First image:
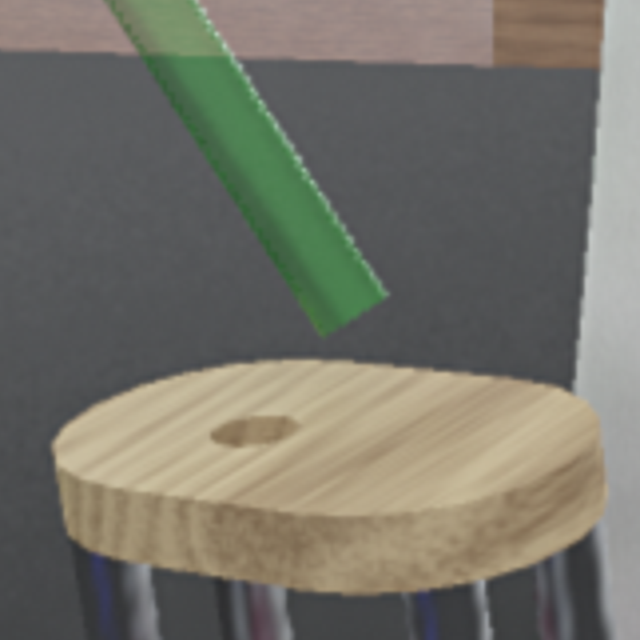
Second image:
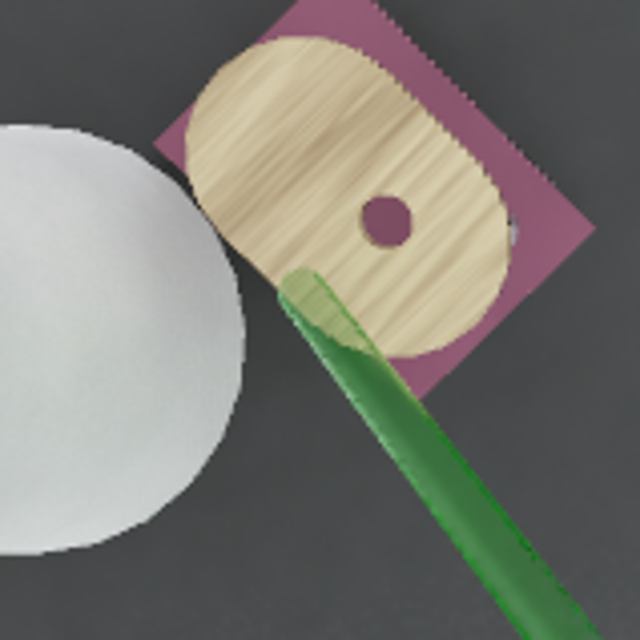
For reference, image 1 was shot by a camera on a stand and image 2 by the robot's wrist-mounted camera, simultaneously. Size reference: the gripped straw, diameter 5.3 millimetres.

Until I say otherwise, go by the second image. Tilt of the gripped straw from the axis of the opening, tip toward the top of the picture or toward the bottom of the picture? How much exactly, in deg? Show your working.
Tip at (301, 290)
50 mm back along its center line: (460, 501)
If it were straight, that would be at (225, 340)
The difference has a component of 174.8 px toward the bottom of the picture
At about 11.16 px/mm, that's 174.8 / 11.16 = 15.7 mm
Its back end leans asin(15.7 / 50) = 18° that way, so its tip points toward the top of the picture
Final answer: Up, 18°
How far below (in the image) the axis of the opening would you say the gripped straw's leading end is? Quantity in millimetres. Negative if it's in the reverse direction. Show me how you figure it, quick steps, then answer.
Tip at (301, 290), opening at (385, 222)
Gap along the axis ≈ 4.3 mm
Pushed straight in, it lands at (306, 287)
Its miss has a component of 64.4 px toward the bottom of the picture
Scale that way ≈ 9.18 px/mm
Offset = 64.4 / 9.18 = 7.0 mm
Final answer: 7.0
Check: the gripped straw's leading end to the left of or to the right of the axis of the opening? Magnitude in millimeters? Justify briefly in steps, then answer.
Tip at (301, 290), opening at (385, 222)
Gap along the axis ≈ 4.3 mm
Pushed straight in, it lands at (306, 287)
Its miss has a component of 80.7 px to the left
Scale that way ≈ 9.34 px/mm
Offset = 80.7 / 9.34 = 8.6 mm
Final answer: Left, 8.6 mm
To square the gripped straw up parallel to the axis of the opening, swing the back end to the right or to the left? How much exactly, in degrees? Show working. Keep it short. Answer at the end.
Tip at (301, 290)
50 mm back along its center line: (460, 501)
If it were straight, that would be at (225, 340)
The difference has a component of 221.0 px to the right
At about 11.46 px/mm, that's 221.0 / 11.46 = 19.3 mm
Its back end leans asin(19.3 / 50) = 23° that way, so its tip points to the left
Final answer: Left, 23°
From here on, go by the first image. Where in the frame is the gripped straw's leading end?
(354, 316)
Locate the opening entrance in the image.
(254, 431)
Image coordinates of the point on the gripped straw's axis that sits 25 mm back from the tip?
(154, 6)
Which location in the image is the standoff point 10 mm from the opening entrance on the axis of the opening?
(233, 286)
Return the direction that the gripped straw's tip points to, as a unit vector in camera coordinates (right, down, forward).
[0.54, 0.84, -0.01]
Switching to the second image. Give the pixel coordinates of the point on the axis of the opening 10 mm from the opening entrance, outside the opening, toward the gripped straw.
(376, 227)
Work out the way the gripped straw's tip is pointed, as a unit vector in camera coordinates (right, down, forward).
[-0.47, -0.42, 0.78]
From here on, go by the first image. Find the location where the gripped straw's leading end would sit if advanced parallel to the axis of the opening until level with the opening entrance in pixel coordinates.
(362, 377)
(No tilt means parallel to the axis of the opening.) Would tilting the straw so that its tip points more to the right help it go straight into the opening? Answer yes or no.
no
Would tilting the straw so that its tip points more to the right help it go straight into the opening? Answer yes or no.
no
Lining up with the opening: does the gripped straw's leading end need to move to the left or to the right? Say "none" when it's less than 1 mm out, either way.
Left
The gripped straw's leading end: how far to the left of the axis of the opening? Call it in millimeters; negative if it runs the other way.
-7.7
